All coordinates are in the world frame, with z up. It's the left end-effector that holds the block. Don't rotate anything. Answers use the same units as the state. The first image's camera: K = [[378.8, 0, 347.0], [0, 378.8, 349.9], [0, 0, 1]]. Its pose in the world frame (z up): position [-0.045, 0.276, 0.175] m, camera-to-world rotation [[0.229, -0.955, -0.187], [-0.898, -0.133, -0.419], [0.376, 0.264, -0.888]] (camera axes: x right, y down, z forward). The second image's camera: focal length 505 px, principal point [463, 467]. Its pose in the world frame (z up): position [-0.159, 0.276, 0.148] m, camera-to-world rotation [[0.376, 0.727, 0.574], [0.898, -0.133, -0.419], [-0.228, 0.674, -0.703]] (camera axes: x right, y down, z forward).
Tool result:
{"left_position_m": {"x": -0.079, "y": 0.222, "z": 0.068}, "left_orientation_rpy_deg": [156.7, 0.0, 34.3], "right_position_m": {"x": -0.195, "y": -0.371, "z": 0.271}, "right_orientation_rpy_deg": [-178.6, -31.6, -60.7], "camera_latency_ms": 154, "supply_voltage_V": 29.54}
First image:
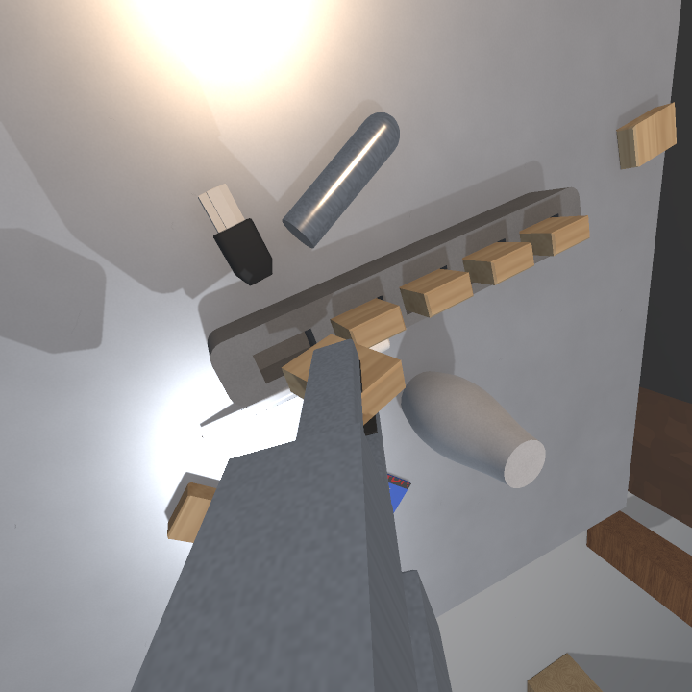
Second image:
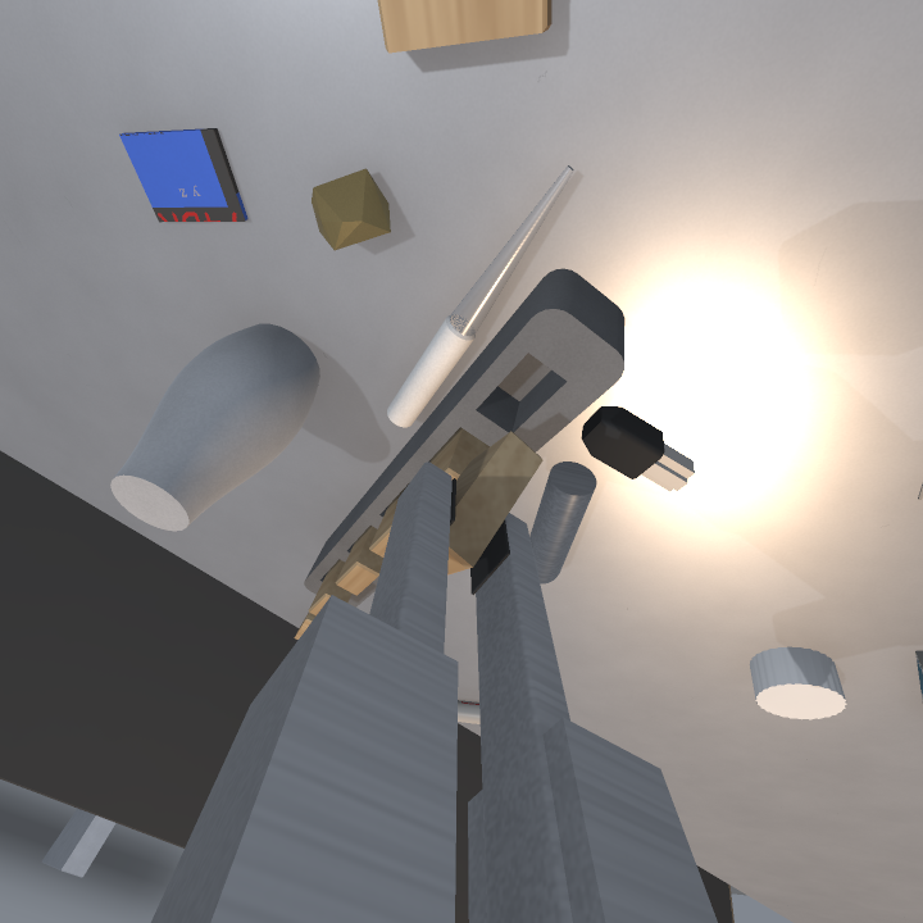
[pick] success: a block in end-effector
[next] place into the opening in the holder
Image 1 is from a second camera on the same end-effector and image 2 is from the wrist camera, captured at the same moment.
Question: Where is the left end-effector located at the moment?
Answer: {"x": -0.079, "y": 0.222, "z": 0.068}

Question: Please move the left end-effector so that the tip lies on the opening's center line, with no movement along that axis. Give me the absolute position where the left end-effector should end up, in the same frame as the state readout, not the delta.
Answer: {"x": -0.083, "y": 0.224, "z": 0.068}

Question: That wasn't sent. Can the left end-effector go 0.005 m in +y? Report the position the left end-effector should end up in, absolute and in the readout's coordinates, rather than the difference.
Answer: {"x": -0.079, "y": 0.227, "z": 0.068}

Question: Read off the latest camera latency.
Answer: 154 ms
